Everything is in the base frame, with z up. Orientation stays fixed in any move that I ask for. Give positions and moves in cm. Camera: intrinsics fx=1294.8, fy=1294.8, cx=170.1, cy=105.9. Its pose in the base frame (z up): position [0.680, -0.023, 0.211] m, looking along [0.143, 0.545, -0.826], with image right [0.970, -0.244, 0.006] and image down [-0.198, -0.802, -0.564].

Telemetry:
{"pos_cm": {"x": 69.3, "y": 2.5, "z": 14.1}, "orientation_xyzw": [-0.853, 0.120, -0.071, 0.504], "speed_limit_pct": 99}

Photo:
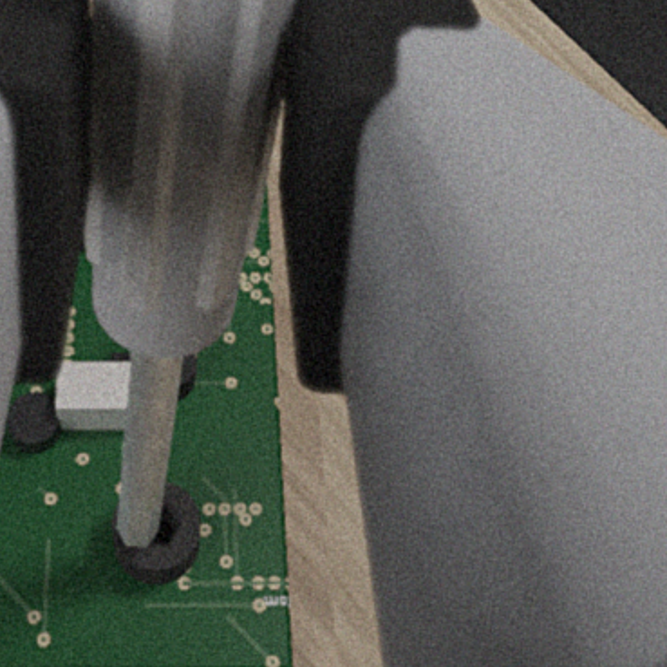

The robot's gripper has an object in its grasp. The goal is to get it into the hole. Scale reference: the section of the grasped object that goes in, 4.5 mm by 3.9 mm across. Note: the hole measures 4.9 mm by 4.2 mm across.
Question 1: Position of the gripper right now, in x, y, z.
{"x": 69.3, "y": 2.5, "z": 14.1}

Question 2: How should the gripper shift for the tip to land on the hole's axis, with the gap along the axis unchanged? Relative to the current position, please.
{"x": 0.2, "y": 0.1, "z": 0.0}

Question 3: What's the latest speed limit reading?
99%
